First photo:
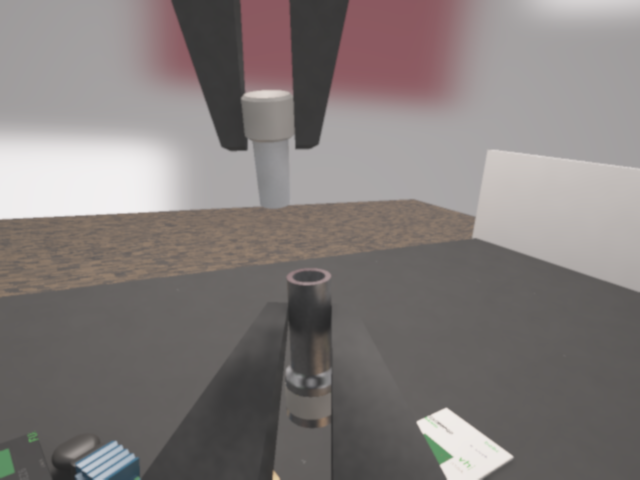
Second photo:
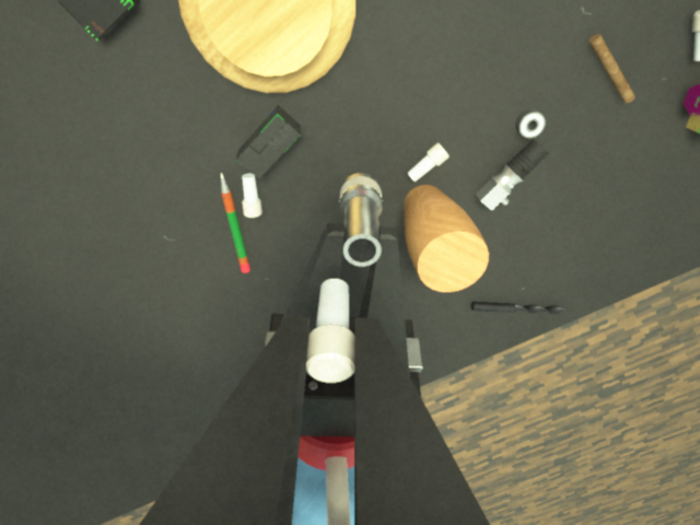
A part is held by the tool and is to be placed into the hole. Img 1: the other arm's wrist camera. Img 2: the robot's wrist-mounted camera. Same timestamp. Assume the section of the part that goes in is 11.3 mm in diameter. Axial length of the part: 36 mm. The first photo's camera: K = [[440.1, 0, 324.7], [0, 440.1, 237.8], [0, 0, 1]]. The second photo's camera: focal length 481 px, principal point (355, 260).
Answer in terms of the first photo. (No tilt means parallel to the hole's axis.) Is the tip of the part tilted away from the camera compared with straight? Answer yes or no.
yes

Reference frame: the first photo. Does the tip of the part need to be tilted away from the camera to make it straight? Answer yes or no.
no

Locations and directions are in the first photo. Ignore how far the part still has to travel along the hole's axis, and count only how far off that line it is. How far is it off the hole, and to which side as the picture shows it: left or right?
11 mm to the left
